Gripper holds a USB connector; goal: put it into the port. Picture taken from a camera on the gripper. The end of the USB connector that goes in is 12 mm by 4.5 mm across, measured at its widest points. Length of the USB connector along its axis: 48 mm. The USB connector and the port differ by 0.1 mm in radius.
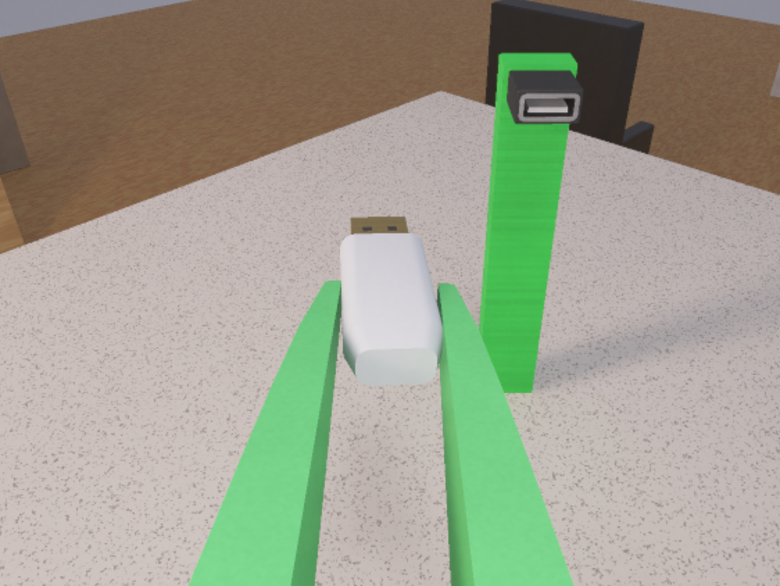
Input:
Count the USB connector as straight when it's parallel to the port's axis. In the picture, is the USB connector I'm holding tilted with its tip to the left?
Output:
Yes
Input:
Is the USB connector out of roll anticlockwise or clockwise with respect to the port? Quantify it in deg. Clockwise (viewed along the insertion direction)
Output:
Clockwise, 2°
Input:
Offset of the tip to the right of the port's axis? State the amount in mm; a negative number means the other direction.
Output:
-43
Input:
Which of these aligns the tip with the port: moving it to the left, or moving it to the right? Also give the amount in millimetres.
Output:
Right, 43 mm
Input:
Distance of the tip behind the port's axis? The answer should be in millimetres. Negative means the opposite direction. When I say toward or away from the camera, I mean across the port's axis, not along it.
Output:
6
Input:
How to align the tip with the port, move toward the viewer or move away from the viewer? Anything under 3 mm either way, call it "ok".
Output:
Toward
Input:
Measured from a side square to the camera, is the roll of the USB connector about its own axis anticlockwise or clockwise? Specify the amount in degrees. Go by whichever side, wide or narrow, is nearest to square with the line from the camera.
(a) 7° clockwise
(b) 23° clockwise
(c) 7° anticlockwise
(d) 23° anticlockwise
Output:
a
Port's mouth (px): [549, 107]
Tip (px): [377, 225]
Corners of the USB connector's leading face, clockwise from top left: [350, 216], [405, 215], [404, 233], [350, 235]
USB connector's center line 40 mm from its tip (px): [392, 335]
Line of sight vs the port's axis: 23°
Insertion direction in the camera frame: [0.01, -0.55, 0.83]
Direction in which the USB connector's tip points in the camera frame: [-0.08, -0.52, 0.85]
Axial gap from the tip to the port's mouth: 31 mm
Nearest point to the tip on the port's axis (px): [575, 161]
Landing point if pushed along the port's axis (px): [381, 165]
